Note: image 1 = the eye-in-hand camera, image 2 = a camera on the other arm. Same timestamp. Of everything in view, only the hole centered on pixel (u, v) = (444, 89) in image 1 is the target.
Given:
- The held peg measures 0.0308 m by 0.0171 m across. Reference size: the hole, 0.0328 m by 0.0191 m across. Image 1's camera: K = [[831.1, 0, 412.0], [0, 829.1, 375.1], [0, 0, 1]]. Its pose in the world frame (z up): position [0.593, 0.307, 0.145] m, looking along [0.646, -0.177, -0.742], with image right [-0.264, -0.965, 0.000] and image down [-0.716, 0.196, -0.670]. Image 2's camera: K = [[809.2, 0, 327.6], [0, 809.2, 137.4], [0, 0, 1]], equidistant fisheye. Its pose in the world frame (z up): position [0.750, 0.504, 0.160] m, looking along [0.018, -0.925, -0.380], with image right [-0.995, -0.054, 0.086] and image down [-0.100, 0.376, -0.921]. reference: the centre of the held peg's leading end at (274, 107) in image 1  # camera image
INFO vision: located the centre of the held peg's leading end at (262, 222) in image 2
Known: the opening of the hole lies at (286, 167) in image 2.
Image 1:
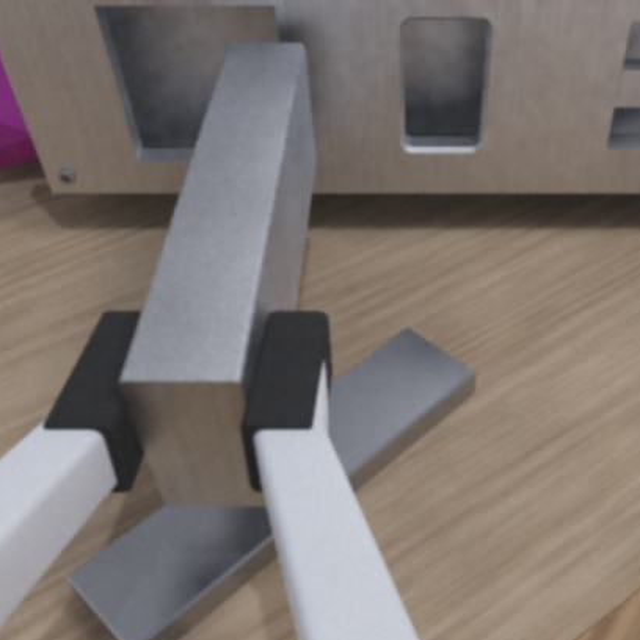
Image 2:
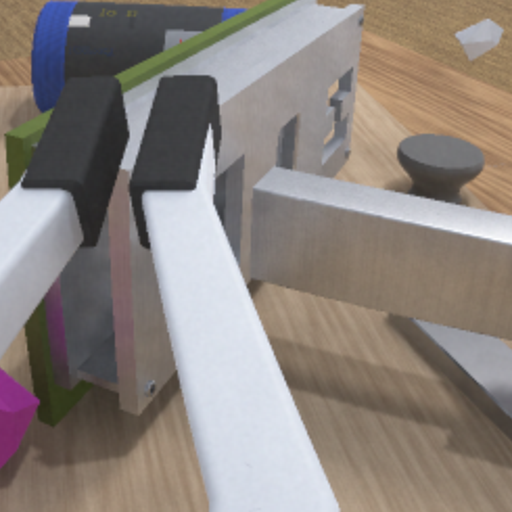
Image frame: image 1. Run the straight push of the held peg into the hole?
Not yet. Shift the held peg 39.4 mm to the right and 5.2 mm toward the viewer. Then guide it straight in.
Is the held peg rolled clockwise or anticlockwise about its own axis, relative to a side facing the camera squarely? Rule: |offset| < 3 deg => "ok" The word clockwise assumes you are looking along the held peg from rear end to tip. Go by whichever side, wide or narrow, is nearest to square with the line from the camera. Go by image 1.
Anticlockwise
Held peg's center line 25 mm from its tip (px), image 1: (261, 168)
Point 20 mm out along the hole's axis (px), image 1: (446, 135)
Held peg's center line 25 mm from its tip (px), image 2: (341, 240)
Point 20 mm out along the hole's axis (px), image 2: (341, 179)
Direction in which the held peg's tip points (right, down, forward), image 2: [-0.95, -0.19, 0.27]
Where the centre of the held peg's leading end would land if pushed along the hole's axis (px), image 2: (239, 216)
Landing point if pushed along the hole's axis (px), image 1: (277, 91)
